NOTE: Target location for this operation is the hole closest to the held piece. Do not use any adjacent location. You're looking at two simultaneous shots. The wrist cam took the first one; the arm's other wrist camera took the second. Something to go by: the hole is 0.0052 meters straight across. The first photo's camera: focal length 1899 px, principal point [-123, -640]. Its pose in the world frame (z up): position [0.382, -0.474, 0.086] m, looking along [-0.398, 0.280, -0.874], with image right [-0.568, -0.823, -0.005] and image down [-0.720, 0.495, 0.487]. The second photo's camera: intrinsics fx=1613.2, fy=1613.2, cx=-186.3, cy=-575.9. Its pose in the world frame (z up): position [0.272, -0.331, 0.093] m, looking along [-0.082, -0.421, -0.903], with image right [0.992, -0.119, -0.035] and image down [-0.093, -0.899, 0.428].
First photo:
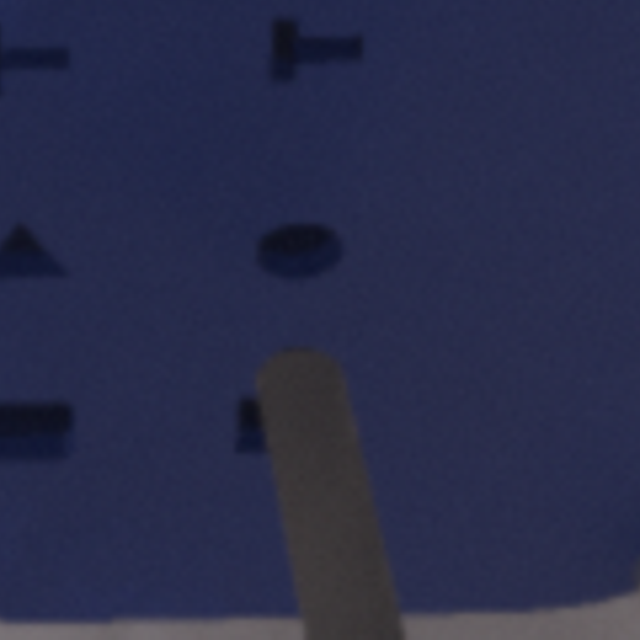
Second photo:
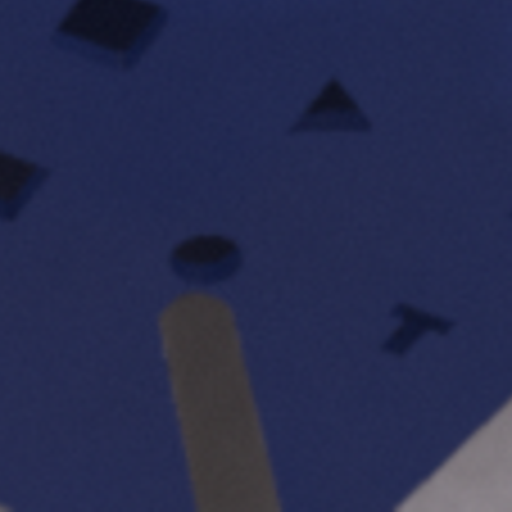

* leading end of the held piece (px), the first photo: [296, 364]
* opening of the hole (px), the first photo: [299, 251]
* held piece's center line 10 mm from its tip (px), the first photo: [334, 539]
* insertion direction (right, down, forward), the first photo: [0.00, -0.49, 0.87]
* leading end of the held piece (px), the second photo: [193, 307]
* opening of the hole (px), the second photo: [206, 260]
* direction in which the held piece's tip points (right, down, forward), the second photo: [0.00, -0.45, 0.89]
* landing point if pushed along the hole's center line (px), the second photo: [180, 239]
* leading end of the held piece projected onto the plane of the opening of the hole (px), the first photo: [280, 281]
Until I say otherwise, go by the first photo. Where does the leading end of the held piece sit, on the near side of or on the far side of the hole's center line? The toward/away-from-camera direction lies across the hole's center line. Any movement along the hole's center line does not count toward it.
far side
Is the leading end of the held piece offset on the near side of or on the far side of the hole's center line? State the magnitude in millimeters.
far side, 2.5 mm
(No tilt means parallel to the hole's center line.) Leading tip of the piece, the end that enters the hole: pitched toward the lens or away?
Away
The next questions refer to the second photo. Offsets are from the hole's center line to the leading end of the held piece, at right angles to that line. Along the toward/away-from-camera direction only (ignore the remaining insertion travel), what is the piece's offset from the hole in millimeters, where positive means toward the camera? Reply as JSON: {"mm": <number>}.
{"mm": 2.4}
